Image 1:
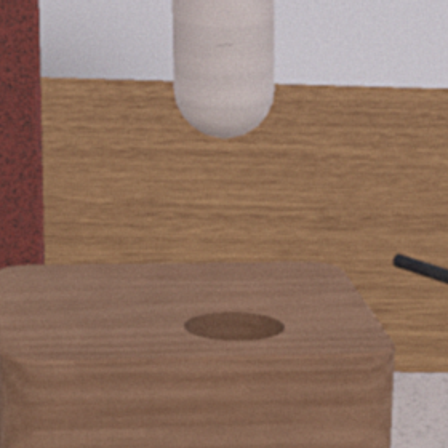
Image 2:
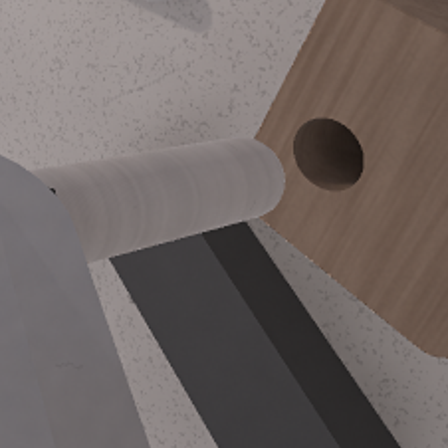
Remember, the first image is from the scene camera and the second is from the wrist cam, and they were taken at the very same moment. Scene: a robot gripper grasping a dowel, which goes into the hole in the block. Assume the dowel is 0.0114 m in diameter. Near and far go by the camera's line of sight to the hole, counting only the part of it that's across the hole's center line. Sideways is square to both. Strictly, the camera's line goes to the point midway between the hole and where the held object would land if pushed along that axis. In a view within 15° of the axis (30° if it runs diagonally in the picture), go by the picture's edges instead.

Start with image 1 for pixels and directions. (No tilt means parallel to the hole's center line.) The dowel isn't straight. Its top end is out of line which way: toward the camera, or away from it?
toward
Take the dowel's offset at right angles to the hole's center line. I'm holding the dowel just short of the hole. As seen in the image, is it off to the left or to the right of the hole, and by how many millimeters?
To the left, 1.4 mm
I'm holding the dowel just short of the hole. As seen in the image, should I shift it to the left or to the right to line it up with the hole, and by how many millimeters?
To the right, 1.4 mm
